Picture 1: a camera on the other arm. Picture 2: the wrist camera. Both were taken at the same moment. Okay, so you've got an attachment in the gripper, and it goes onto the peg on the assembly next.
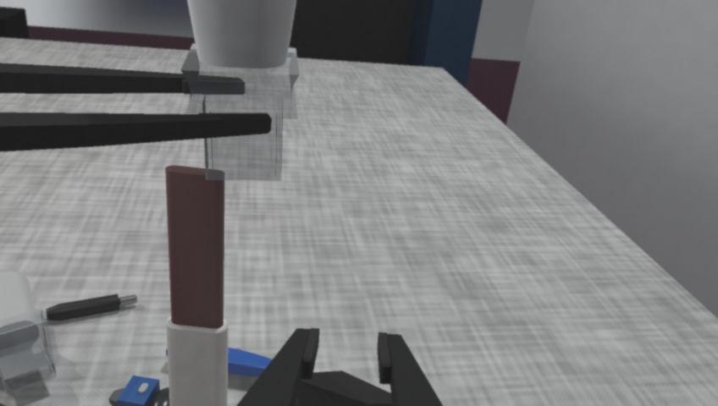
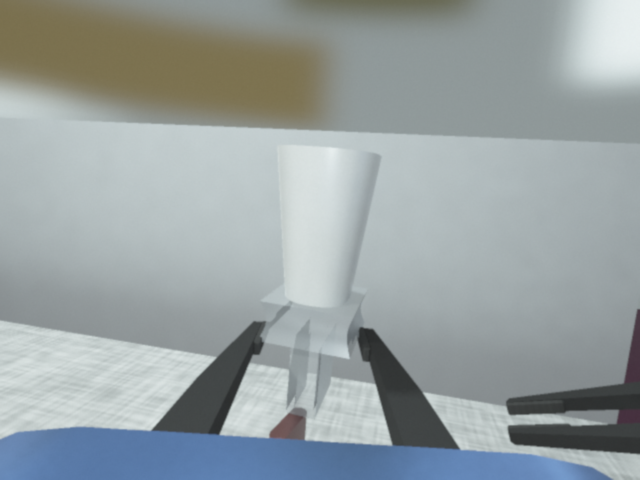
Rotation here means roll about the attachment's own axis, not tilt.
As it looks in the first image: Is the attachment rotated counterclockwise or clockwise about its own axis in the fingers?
Clockwise

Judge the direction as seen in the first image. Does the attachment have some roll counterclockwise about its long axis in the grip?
No

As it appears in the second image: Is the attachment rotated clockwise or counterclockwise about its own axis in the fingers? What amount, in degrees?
13.9° clockwise

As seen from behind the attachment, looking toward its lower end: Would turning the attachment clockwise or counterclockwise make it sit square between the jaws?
Counterclockwise
